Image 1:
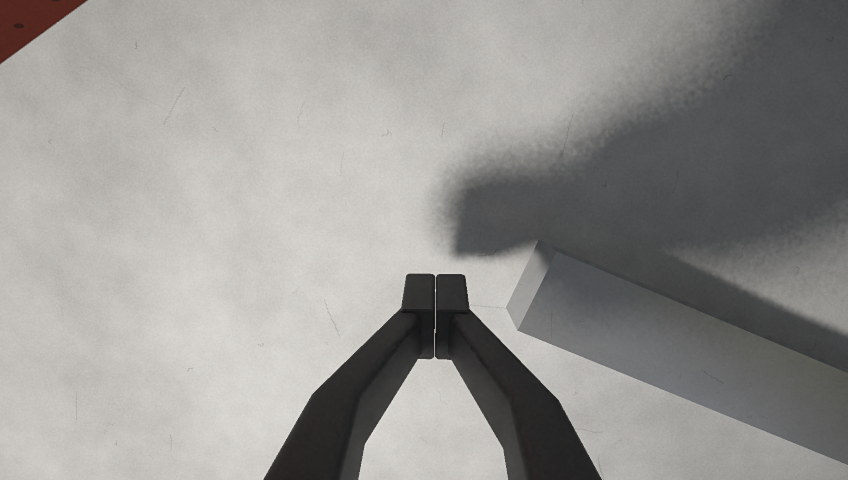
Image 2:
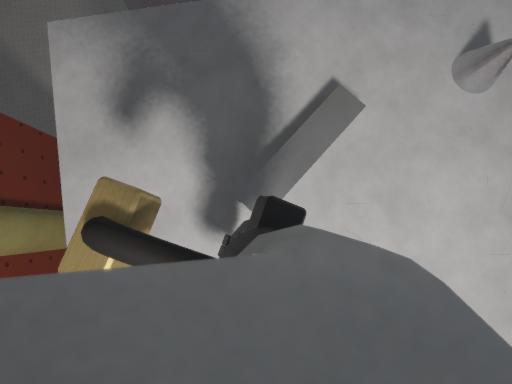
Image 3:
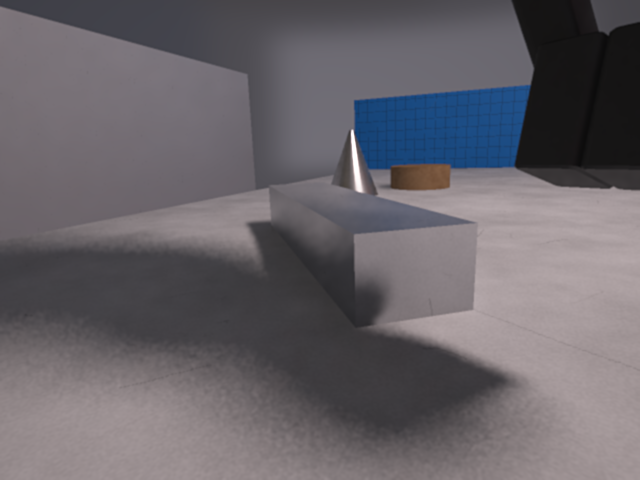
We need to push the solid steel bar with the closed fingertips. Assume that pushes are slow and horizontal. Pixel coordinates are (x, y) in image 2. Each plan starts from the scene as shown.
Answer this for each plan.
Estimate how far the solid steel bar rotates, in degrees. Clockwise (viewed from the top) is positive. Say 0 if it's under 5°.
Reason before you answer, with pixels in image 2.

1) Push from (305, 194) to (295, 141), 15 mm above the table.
Center of mass: (300, 153)
Looking along the push, its line passes 3 mm left of the center of mass.
The fingertip meets that side 38° from head-on, so it slides along it, and the force ends up left of the center of mass.
That turns it clockwise.
Answer: 16

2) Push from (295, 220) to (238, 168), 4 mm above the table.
Center of mass: (300, 153)
Looking along the push, its line passes 58 mm left of the center of mass.
Pushing on the left turns it clockwise.
Answer: 39
